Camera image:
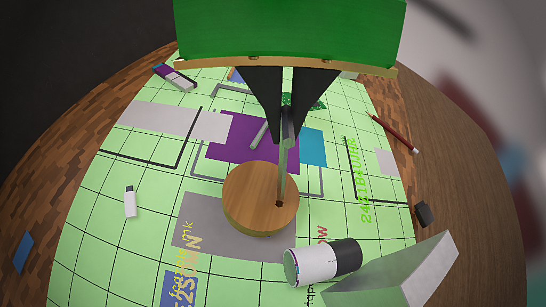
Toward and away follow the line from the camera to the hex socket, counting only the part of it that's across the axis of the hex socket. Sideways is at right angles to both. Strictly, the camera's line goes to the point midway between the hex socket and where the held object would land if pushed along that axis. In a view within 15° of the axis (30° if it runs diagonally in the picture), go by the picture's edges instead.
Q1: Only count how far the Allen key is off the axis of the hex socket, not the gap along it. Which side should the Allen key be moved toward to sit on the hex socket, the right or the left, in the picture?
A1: right
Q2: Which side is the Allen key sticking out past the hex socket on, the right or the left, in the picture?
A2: left
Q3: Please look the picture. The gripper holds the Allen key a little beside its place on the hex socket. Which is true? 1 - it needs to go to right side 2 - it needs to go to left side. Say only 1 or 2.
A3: 1
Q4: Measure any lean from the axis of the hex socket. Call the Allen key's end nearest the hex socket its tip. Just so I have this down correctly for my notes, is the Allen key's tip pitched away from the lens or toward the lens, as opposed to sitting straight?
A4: Toward
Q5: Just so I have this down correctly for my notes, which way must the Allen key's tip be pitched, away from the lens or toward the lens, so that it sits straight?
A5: Away
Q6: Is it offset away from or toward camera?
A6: Away
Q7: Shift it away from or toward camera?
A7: Toward
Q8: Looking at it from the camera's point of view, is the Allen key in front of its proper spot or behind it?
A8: behind
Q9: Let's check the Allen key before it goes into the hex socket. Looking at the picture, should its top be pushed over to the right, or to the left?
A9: Right
